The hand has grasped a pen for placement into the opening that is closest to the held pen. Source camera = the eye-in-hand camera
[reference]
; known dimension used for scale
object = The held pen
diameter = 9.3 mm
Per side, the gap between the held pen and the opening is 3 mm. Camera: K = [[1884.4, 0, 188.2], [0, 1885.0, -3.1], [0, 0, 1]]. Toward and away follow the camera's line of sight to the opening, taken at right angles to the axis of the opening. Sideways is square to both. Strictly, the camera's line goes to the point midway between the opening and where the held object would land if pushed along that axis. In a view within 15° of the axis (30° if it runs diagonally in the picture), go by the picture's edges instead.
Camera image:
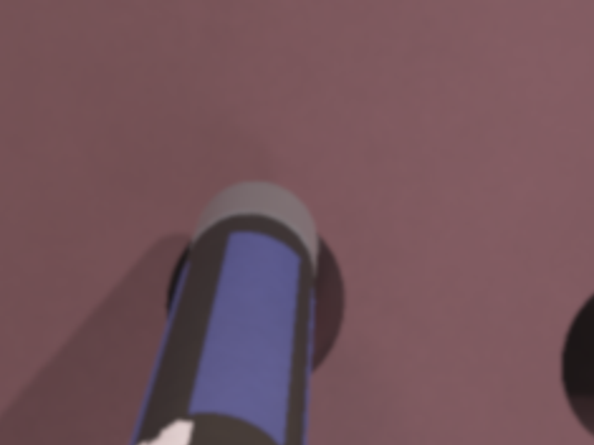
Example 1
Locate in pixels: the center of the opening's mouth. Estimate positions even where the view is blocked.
(256, 302)
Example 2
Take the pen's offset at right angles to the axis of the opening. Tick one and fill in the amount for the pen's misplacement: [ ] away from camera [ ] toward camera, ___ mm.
Toward camera, 5.4 mm
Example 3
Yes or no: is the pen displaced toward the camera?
Yes
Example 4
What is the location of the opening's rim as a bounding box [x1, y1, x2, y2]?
[166, 209, 344, 396]
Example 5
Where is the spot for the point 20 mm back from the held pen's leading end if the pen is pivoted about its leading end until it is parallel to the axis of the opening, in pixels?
(340, 269)
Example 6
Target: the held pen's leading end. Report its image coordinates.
(256, 237)
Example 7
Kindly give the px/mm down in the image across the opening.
12.3
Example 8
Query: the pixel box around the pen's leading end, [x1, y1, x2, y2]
[209, 191, 303, 283]
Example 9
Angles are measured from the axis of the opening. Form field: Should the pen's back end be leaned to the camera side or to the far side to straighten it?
The back end should be leaned 14° to the far side.
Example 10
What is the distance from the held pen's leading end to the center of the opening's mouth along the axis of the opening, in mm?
10.2
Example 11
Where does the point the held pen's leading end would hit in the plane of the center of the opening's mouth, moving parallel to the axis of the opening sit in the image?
(221, 224)
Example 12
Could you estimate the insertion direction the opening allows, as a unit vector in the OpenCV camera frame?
[-0.24, 0.02, 0.97]
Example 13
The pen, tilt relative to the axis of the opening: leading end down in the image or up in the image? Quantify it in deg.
15° up
